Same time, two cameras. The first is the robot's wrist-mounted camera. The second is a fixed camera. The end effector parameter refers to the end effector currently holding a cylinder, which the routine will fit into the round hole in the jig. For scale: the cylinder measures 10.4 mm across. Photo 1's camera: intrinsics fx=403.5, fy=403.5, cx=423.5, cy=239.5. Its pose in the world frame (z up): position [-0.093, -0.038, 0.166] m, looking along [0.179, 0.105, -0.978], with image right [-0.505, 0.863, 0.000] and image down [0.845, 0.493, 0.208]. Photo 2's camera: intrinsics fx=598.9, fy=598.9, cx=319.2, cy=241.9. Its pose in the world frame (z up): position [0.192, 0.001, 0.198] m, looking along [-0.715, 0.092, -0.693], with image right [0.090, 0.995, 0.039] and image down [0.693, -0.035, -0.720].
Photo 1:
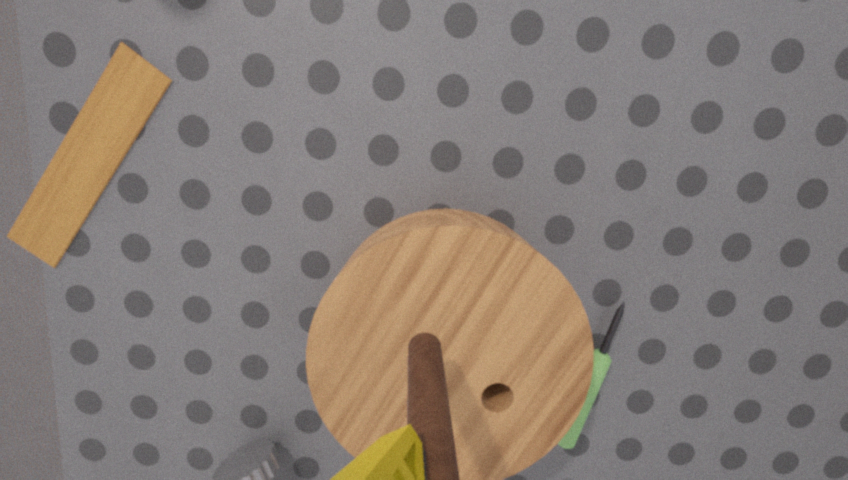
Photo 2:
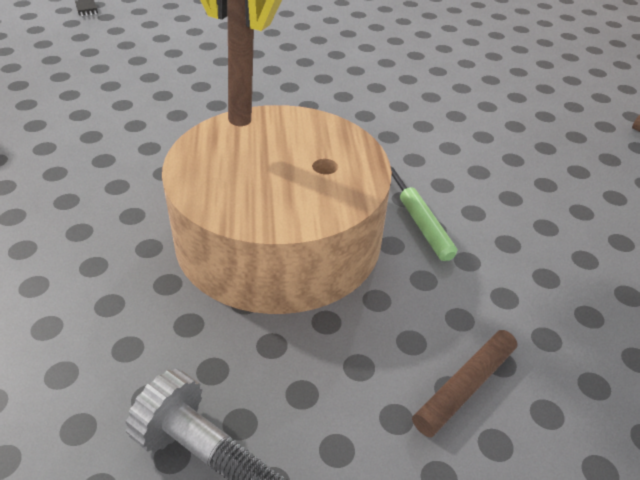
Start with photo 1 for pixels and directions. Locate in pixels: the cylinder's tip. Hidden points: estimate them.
x=424, y=347

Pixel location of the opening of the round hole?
x=497, y=397

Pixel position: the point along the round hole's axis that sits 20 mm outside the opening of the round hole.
x=508, y=434

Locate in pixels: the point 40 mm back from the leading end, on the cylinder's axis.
x=430, y=445

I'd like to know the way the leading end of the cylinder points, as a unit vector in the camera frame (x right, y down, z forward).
[-0.03, -0.27, 0.96]

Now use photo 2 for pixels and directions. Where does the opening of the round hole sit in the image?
x=325, y=166

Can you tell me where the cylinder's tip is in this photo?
x=239, y=119

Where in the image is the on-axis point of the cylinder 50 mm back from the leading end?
x=241, y=12

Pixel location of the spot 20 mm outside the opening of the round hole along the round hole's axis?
x=327, y=129

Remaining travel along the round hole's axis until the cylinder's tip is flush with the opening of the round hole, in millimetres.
18 mm

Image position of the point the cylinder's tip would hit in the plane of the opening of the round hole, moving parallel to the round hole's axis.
x=241, y=153

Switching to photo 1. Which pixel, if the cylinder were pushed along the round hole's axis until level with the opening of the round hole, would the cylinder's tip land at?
x=424, y=323

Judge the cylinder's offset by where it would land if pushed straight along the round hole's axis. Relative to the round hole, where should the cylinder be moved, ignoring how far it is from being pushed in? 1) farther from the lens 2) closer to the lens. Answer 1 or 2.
1

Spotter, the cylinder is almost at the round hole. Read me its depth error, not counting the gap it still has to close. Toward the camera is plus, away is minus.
+34 mm

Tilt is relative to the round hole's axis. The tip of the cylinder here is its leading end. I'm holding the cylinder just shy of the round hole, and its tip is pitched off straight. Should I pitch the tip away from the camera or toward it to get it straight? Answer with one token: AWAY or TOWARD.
AWAY

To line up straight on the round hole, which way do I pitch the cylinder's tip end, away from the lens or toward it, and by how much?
Away from the lens, 4.1°

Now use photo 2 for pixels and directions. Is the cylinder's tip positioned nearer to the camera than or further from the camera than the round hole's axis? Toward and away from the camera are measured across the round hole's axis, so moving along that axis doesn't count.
Further

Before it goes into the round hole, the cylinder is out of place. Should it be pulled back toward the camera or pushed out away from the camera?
Pulled back
